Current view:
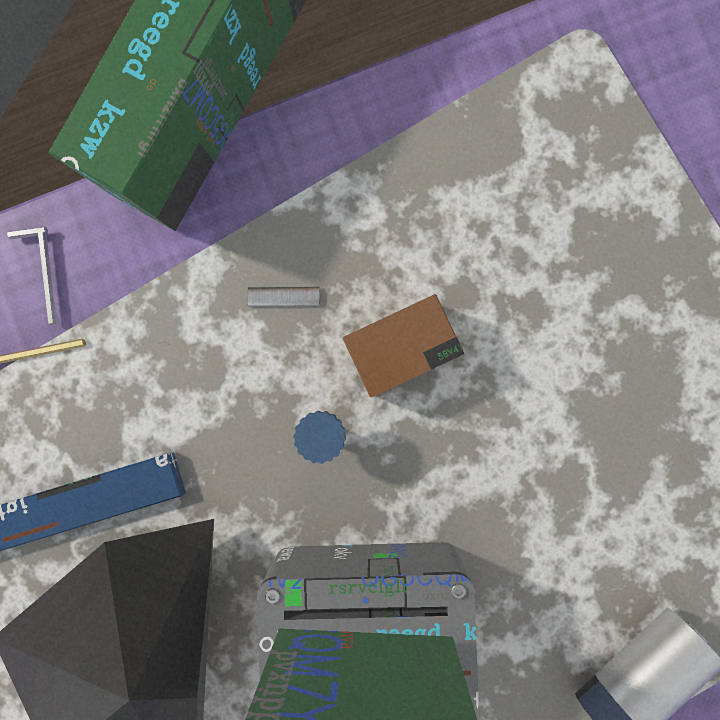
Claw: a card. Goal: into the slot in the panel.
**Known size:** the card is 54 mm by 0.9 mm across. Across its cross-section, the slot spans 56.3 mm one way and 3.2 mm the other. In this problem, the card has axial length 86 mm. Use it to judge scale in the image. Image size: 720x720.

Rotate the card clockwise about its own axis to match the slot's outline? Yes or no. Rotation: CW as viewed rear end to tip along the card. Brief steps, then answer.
Across its tip, its midline runs from (283, 629) to (448, 637)
Matched to the slot, that would run from (283, 635) to (448, 631)
So it's rolled about 4° clockwise
=> No

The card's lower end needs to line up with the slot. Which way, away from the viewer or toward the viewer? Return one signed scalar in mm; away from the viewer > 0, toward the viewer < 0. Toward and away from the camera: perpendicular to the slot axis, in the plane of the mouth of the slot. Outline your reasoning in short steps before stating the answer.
Tip at (365, 633), slot at (365, 613)
Gap along the axis ≈ 21.0 mm
Pushed straight in, it lands at (366, 608)
Its miss has a component of 4.7 px toward the viewer
Scale that way ≈ 2.94 px/mm
Offset = 4.7 / 2.94 = 1.6 mm
=> 1.6

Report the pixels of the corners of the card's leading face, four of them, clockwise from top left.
(283, 628), (448, 636), (448, 638), (283, 631)

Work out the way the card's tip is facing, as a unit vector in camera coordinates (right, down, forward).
[0.03, 0.03, 1.00]

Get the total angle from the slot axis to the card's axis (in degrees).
0°
